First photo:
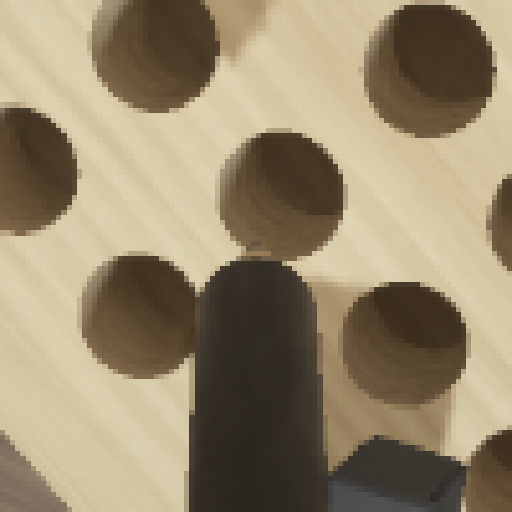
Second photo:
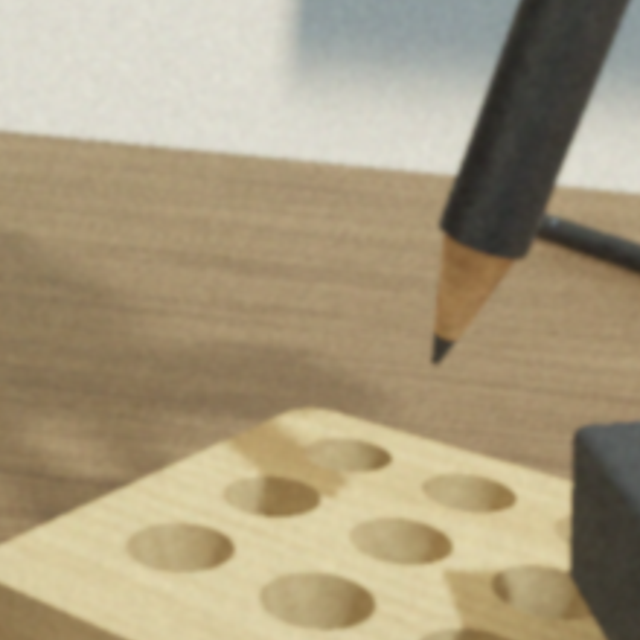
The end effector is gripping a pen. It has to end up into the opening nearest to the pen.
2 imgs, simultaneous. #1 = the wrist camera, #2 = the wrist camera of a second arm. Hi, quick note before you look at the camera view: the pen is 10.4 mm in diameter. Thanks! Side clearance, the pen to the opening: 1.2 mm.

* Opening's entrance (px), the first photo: (280, 196)
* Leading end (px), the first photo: (255, 248)
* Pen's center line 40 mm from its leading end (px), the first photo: (257, 436)
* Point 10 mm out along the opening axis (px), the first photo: (264, 214)
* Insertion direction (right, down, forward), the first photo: [0.16, -0.34, 0.93]
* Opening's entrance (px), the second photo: (401, 540)
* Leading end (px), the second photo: (435, 363)
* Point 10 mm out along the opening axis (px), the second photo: (409, 465)
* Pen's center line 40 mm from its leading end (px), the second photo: (567, 17)
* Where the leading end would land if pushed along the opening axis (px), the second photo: (413, 542)
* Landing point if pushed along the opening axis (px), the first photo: (294, 204)
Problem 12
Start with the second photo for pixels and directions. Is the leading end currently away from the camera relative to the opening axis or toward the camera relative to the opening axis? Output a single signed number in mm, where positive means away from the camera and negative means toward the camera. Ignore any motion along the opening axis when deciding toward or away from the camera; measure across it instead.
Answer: 0
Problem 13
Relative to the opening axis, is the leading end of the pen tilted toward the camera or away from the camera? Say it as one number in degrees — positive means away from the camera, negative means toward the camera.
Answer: 6
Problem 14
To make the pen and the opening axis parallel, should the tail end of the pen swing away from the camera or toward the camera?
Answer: Away
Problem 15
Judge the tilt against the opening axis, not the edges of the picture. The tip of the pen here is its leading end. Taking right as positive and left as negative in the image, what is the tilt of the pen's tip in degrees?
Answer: -13°
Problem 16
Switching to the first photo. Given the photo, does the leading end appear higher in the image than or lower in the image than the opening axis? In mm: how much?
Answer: Lower, 1 mm
